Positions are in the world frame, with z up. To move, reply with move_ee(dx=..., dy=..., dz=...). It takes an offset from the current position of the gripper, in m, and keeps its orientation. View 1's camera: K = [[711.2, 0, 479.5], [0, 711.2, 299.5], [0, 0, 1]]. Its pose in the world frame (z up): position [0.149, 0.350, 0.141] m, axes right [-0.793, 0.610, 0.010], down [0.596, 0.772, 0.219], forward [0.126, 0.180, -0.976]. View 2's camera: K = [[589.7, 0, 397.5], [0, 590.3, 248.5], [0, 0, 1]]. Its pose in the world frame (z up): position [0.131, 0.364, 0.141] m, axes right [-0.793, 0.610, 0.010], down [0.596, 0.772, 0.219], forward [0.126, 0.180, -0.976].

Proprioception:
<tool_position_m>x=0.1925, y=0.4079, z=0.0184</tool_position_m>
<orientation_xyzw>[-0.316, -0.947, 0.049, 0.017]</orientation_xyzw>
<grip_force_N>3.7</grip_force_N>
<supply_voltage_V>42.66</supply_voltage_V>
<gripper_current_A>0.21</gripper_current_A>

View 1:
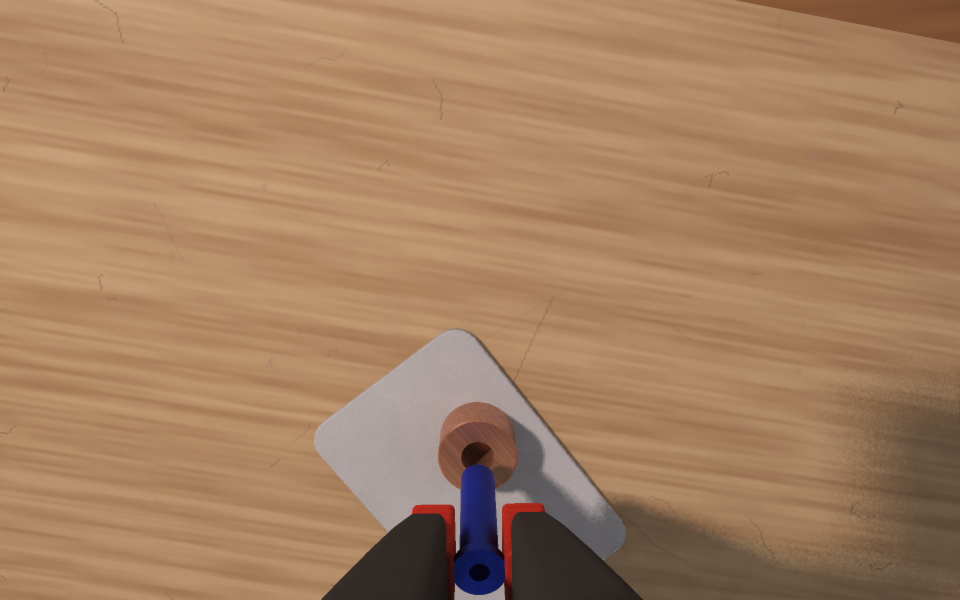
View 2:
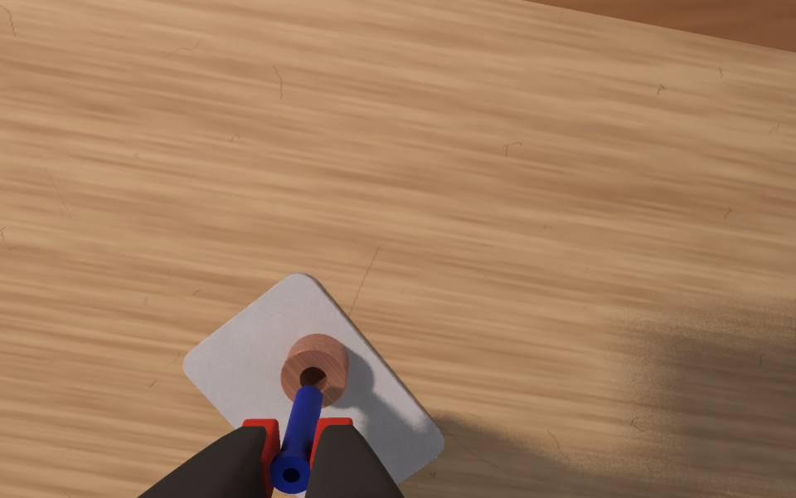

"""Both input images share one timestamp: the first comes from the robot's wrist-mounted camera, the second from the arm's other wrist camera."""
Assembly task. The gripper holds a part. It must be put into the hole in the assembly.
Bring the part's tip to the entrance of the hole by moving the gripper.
move_ee(dx=-0.0008, dy=-0.0009, dz=-0.0080)
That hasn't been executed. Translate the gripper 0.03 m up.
move_ee(dx=0.0000, dy=0.0000, dz=0.0300)
